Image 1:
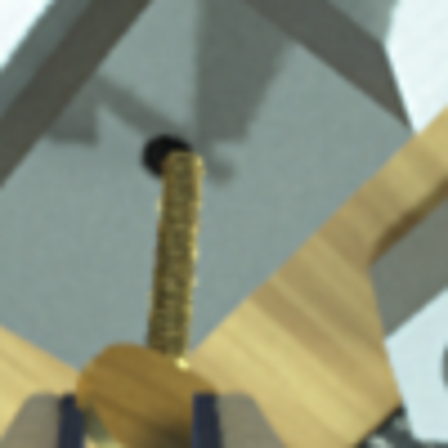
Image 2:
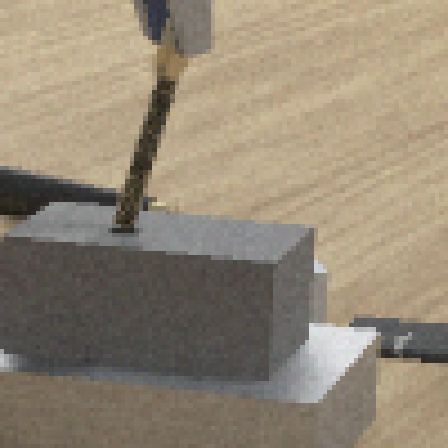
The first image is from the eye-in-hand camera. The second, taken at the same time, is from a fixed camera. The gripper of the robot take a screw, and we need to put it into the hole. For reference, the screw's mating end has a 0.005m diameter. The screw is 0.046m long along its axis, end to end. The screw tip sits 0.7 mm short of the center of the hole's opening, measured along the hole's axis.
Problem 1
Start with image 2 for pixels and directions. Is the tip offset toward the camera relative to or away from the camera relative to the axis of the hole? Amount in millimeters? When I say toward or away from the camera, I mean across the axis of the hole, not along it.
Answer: Away, 2.1 mm
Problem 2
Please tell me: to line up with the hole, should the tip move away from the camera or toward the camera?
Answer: Toward
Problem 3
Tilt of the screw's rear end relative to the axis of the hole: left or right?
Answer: Right
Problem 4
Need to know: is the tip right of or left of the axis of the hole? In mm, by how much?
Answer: Left, 0.3 mm
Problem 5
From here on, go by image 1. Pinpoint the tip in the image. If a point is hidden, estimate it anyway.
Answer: (183, 165)
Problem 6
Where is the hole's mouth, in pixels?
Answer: (166, 158)
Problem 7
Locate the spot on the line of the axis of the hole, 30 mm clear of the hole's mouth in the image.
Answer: (170, 304)
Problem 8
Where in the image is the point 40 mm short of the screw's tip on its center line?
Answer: (160, 431)
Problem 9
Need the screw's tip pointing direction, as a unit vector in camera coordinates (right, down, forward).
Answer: [0.08, -0.80, 0.60]
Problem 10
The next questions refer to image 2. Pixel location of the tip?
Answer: (123, 226)
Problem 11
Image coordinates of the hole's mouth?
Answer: (124, 231)
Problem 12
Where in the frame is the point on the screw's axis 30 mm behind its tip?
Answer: (166, 84)
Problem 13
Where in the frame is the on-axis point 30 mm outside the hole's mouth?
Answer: (132, 83)
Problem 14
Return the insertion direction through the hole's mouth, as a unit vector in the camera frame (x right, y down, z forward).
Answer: [-0.06, 0.99, 0.09]
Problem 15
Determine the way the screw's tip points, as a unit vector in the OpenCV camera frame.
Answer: [-0.29, 0.95, 0.06]
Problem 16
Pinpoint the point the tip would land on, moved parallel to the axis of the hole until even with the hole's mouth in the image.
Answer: (123, 229)
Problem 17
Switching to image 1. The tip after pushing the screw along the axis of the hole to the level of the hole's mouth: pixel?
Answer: (183, 162)
